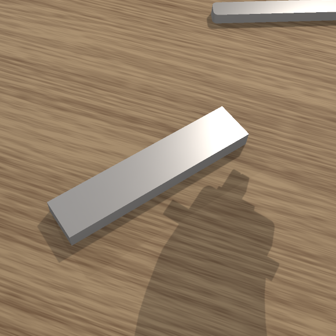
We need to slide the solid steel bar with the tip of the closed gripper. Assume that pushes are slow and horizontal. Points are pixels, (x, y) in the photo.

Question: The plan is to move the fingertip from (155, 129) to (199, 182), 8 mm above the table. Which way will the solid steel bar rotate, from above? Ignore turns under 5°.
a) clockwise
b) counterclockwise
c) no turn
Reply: a
